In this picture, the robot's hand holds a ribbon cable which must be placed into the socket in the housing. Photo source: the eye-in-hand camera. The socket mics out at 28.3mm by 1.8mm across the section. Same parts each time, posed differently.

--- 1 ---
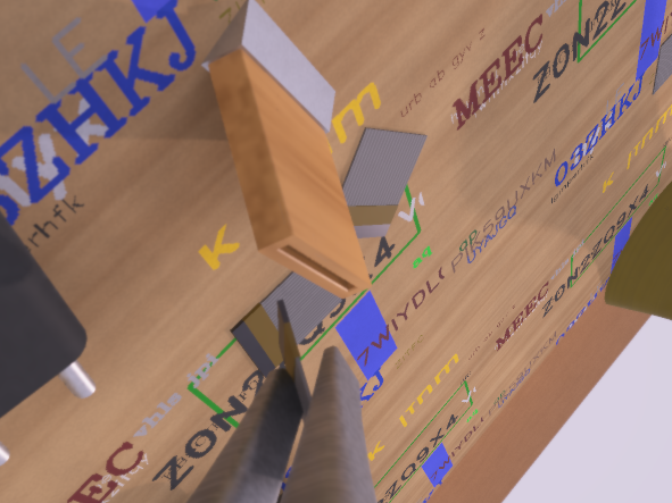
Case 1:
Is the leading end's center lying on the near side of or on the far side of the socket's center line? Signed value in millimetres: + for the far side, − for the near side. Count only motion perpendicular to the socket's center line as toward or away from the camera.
-3

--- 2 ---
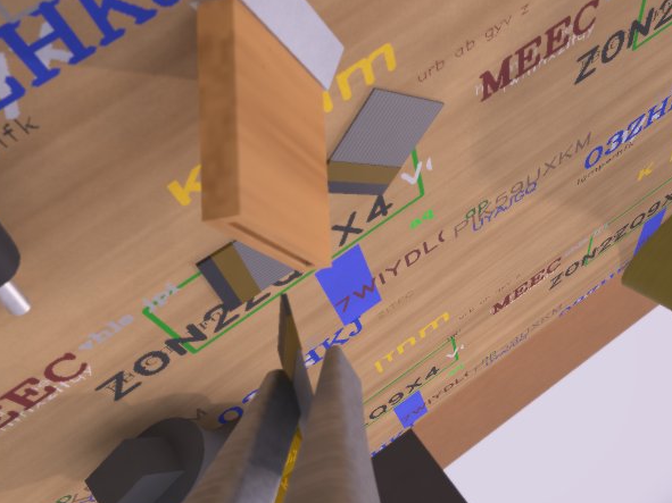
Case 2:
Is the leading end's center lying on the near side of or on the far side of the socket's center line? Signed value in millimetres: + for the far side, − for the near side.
+3
